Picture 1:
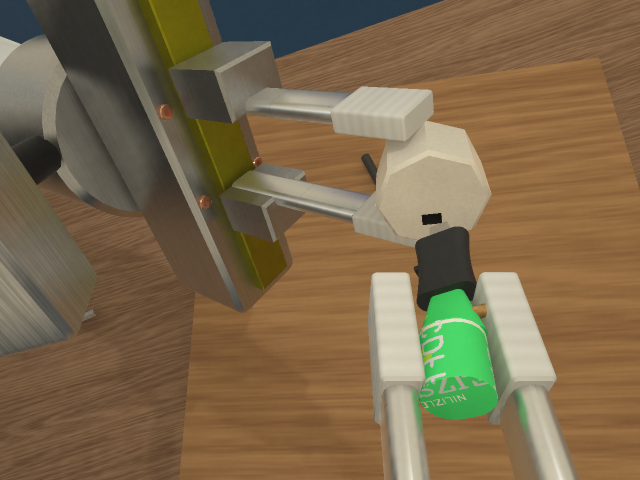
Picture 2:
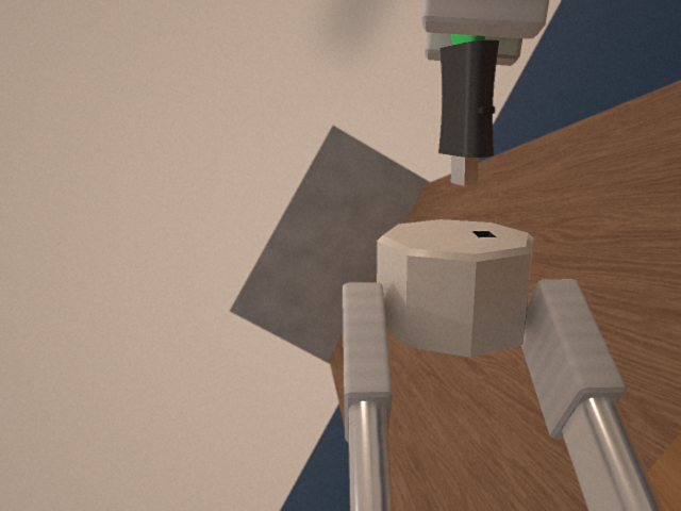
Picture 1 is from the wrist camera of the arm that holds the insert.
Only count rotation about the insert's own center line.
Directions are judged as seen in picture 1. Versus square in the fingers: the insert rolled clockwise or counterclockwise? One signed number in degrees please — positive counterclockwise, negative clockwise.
30

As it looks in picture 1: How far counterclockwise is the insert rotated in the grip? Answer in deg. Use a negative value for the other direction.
30

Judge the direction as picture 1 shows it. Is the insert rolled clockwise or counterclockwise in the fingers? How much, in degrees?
30 degrees counterclockwise
